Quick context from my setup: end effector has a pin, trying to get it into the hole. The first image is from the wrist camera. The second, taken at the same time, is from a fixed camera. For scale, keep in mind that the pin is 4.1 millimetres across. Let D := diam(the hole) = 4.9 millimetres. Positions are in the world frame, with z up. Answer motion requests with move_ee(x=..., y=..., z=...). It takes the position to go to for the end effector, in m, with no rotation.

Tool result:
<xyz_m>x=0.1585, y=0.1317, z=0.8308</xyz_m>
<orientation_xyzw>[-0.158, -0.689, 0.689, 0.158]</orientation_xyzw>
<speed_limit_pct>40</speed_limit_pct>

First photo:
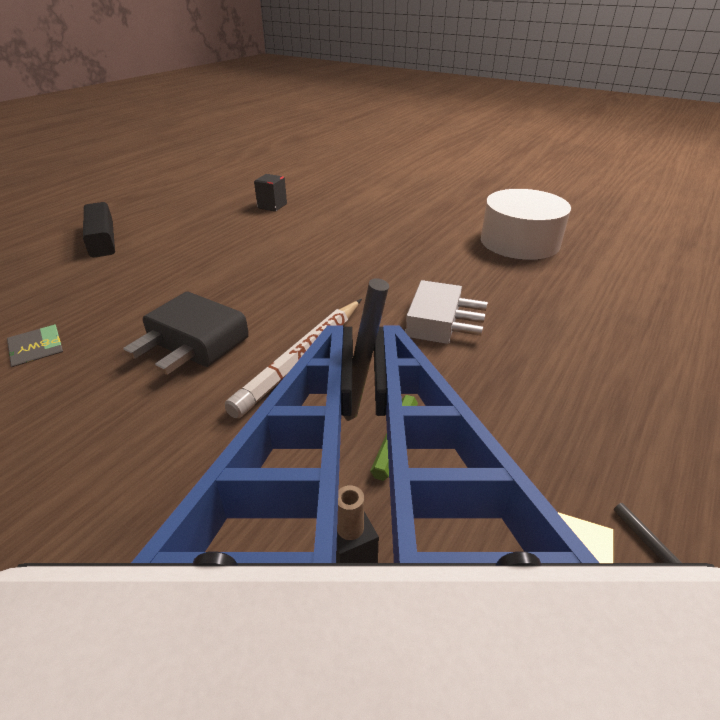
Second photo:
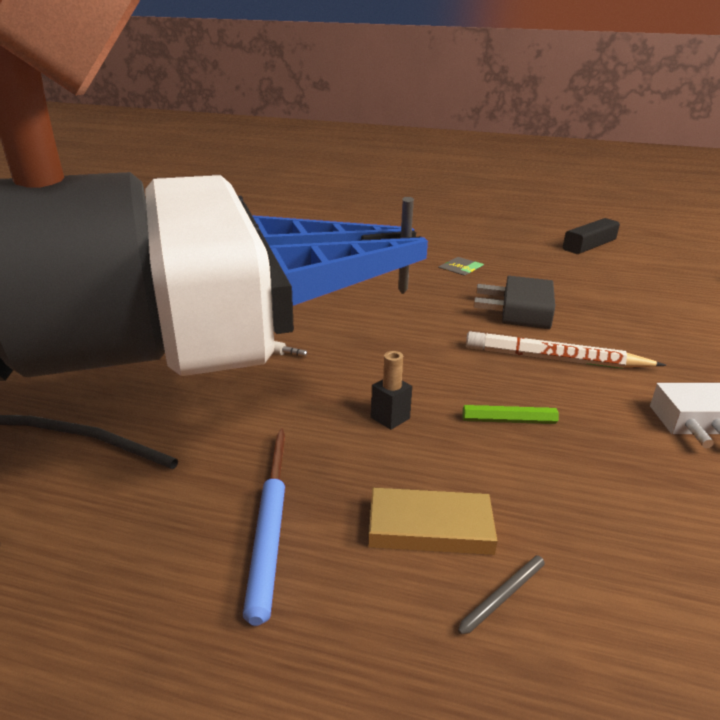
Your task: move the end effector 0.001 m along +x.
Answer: move_ee(x=0.1595, y=0.1317, z=0.8308)

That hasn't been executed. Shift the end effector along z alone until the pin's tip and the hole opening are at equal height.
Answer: move_ee(x=0.1585, y=0.1317, z=0.8018)
